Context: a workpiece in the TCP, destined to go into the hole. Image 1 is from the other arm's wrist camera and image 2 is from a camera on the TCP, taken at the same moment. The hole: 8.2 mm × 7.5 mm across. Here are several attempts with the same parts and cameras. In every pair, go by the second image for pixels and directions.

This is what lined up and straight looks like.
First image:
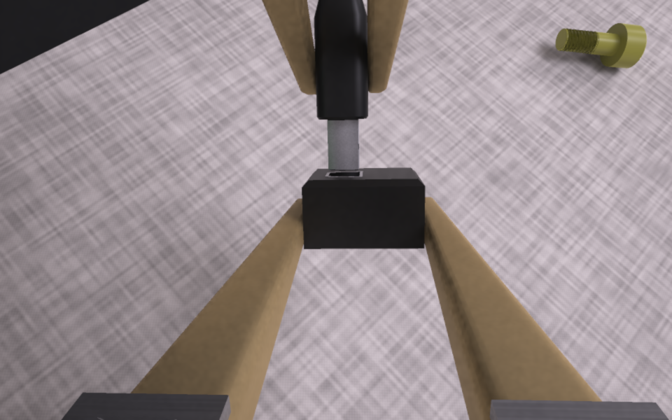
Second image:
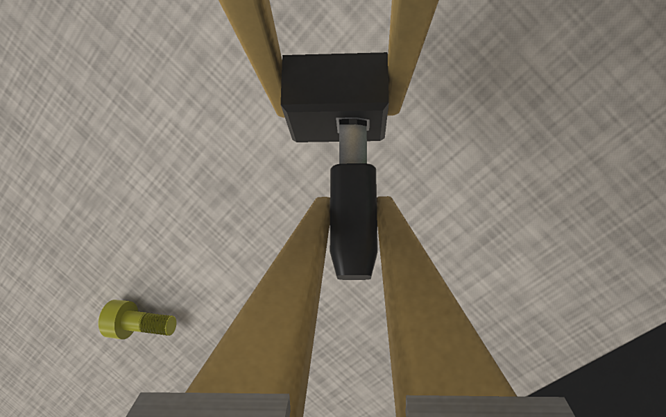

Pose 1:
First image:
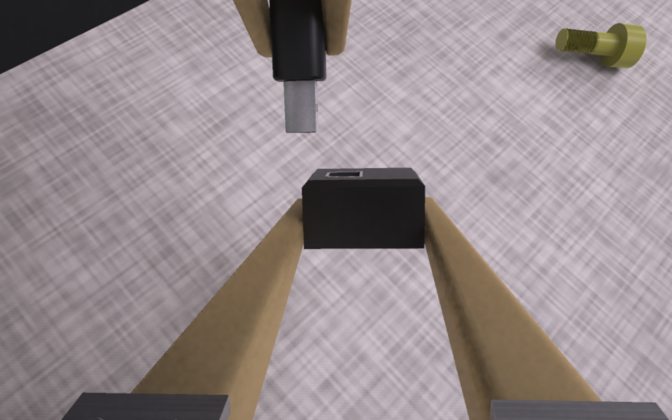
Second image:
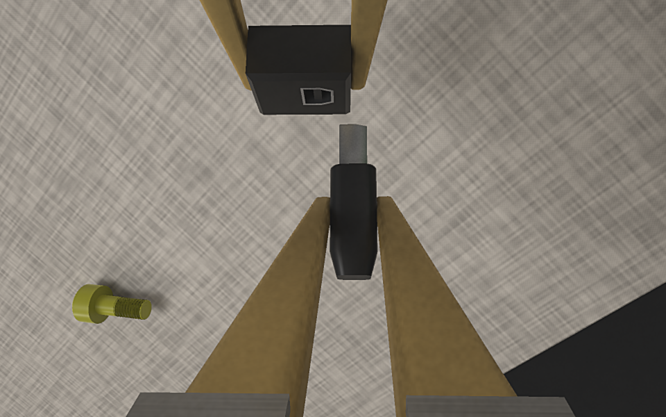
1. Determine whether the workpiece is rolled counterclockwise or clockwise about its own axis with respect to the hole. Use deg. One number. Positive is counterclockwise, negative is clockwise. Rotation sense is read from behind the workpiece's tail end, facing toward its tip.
2

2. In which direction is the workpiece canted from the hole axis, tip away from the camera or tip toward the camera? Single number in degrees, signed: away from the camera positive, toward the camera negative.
0

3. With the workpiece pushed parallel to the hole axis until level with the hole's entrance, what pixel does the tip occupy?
(353, 95)

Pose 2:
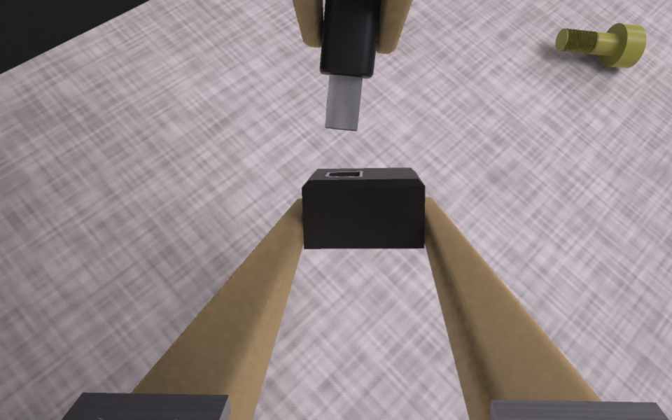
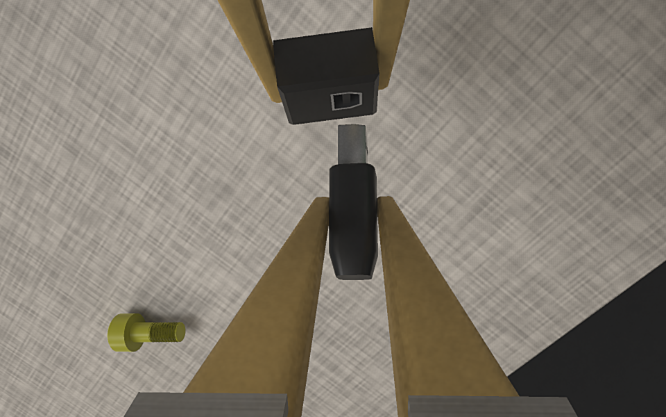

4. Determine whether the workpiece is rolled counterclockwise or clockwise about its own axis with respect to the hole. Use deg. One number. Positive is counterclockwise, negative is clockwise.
5

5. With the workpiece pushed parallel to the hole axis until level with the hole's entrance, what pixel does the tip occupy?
(348, 93)

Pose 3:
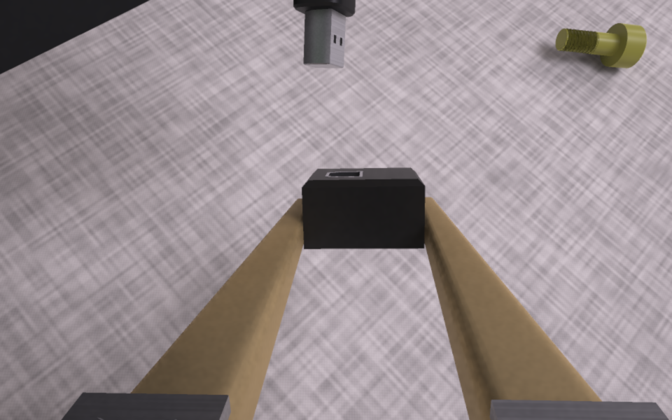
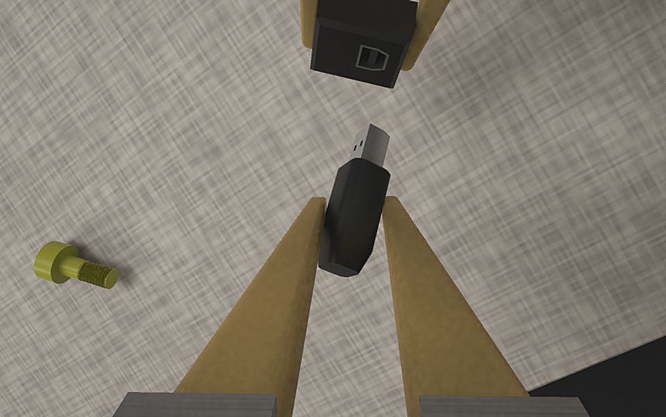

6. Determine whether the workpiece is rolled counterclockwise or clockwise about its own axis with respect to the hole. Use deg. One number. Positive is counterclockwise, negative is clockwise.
-20

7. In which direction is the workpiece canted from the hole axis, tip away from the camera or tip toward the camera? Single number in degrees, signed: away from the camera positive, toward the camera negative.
-2

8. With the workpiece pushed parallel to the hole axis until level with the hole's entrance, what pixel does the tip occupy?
(387, 63)

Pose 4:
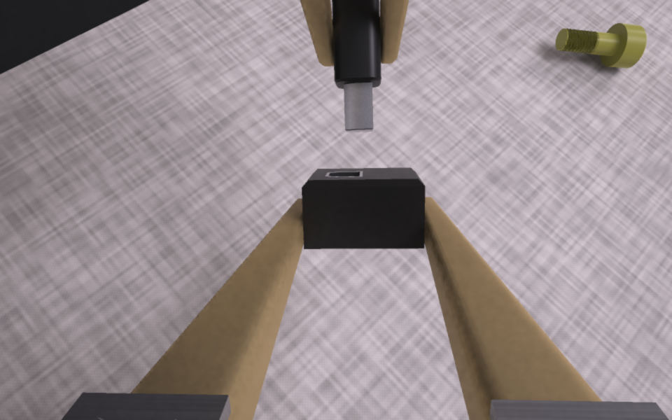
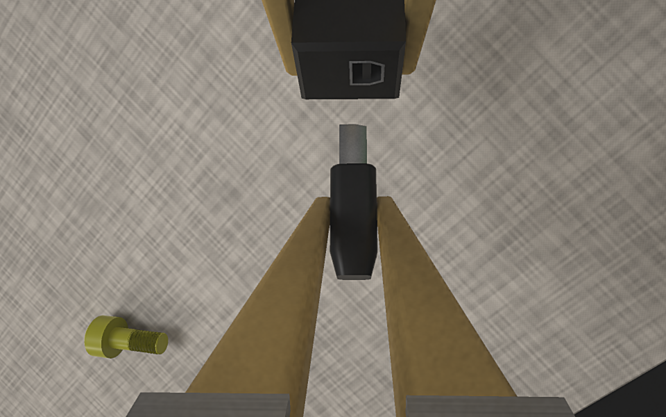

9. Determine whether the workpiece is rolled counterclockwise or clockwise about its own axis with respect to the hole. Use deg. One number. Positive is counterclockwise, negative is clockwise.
0

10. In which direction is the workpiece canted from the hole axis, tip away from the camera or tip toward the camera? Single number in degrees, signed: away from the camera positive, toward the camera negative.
-8

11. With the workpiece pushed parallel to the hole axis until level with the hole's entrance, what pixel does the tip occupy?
(353, 100)

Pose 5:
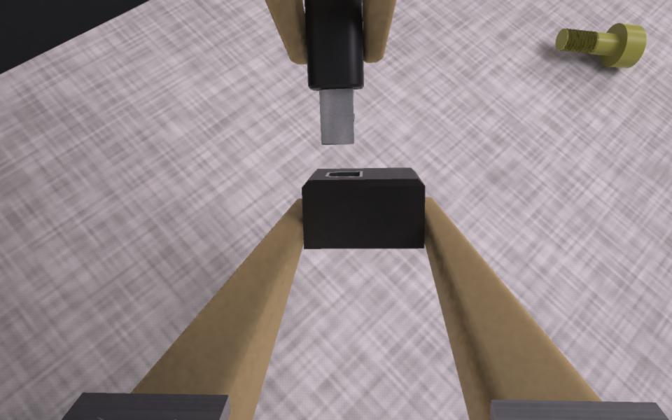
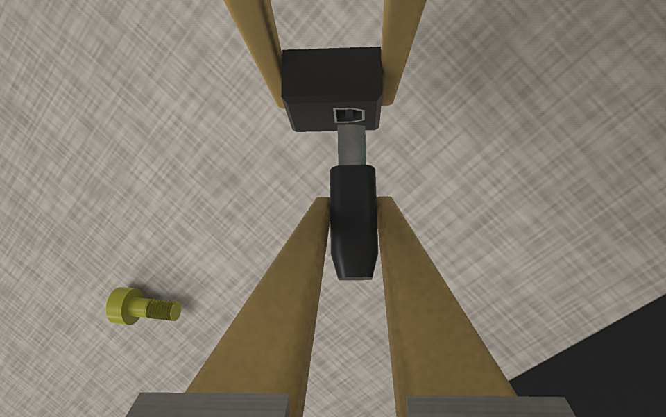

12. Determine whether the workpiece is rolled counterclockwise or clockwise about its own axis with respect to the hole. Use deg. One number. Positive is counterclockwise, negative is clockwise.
0

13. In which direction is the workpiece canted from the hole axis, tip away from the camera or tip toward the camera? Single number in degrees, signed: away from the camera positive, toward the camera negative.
-1

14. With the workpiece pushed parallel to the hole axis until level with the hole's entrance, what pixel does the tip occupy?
(351, 102)
